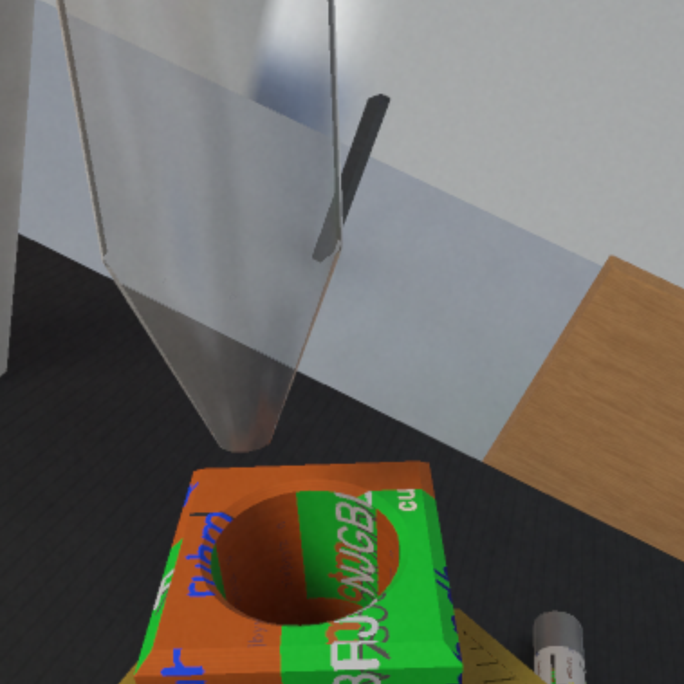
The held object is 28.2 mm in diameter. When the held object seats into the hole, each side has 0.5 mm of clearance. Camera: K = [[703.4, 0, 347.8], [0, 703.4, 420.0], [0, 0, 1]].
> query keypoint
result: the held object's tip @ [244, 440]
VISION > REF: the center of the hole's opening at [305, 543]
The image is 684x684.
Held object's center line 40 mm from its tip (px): [211, 116]
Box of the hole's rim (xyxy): [209, 484, 400, 618]
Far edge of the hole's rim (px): [295, 485]
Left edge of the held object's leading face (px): [218, 442]
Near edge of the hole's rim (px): [317, 617]
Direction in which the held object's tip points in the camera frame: [0.03, 0.91, 0.42]
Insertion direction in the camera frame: [0.04, 0.83, 0.55]
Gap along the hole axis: 21.0 mm
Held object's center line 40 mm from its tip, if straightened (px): [197, 122]
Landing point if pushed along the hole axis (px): [262, 554]

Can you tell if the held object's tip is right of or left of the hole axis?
Left

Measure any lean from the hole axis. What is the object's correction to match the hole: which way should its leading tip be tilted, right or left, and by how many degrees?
Right, 2.0 degrees

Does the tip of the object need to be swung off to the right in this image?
Yes.

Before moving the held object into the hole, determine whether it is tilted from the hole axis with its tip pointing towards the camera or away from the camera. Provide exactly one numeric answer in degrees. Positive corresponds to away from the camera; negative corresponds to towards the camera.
-8.7

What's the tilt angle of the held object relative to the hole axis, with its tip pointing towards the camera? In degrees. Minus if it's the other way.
+8.7
